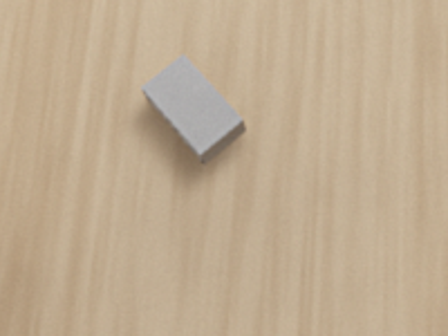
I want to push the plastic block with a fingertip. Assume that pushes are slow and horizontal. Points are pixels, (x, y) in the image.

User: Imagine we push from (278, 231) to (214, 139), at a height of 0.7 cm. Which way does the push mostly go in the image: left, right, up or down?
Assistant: up

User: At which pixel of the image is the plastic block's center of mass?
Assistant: (193, 109)

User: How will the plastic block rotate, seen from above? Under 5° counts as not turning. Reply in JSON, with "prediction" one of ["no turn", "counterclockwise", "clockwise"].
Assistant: {"prediction": "no turn"}
